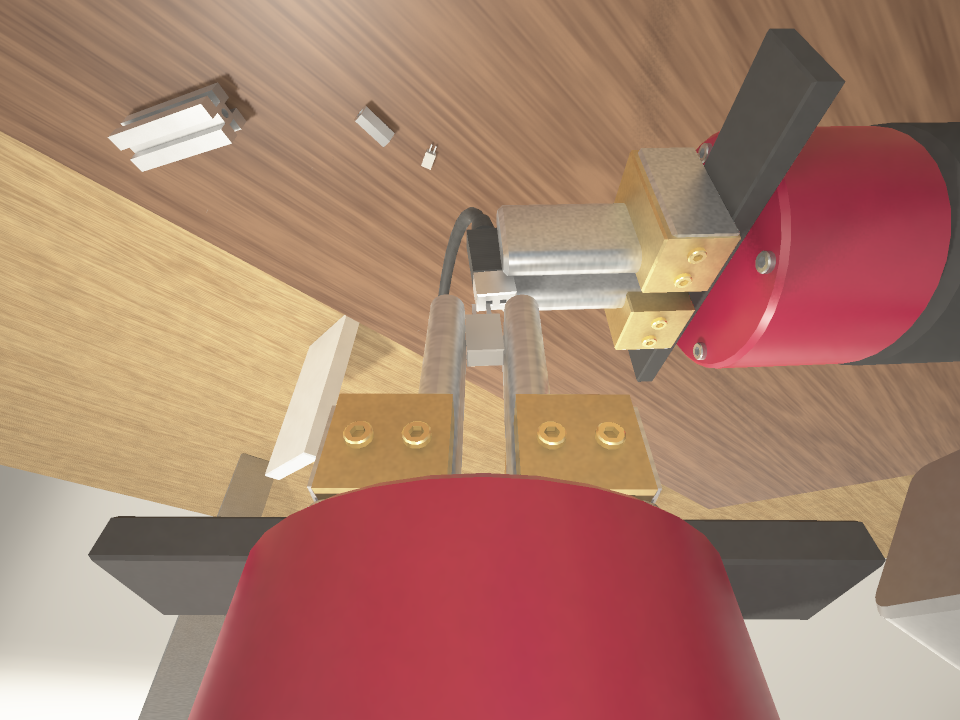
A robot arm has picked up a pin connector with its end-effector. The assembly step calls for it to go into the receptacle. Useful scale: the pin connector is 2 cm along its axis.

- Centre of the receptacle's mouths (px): (496, 302)
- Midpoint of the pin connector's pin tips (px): (481, 305)
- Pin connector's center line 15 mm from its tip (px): (484, 343)
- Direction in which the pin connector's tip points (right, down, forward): [-0.05, -0.64, 0.76]
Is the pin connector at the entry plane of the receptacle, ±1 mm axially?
Yes
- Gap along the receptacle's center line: 0.4 mm
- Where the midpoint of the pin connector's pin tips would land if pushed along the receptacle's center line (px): (480, 304)
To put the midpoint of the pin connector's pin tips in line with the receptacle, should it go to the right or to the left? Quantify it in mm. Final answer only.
3.9 mm right
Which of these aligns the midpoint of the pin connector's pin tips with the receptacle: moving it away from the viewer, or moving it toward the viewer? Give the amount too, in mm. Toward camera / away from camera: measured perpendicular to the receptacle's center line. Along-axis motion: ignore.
0.6 mm away
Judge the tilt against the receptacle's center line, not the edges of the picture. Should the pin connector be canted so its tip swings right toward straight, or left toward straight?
Left
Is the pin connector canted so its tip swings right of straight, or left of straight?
Right
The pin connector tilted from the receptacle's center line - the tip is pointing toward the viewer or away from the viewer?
Away
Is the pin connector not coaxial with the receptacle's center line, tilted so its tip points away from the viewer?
Yes
